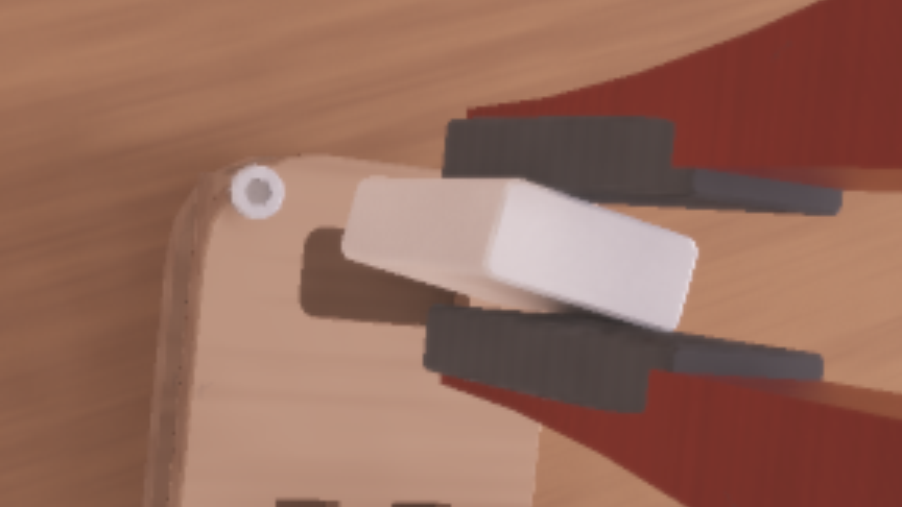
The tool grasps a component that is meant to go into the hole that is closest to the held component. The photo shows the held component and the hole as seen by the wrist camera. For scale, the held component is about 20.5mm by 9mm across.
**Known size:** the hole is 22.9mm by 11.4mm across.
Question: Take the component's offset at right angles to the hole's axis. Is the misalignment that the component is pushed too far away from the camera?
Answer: No

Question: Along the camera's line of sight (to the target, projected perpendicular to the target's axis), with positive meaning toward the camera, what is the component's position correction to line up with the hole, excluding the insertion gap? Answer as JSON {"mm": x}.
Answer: {"mm": -6}

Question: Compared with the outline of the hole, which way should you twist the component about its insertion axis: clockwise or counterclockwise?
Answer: Twist it counterclockwise.

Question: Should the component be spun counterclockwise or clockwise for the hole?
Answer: Counterclockwise

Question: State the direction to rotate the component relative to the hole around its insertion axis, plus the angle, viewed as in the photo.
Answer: counterclockwise, 11°

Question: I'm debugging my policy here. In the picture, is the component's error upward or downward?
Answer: Upward

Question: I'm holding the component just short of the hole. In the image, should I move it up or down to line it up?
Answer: down

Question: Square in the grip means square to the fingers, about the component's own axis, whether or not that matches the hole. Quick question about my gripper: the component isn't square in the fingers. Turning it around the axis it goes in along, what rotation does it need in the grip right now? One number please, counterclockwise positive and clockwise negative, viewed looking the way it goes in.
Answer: 11°

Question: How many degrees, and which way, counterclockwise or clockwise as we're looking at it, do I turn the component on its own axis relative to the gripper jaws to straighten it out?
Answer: 11 degrees counterclockwise
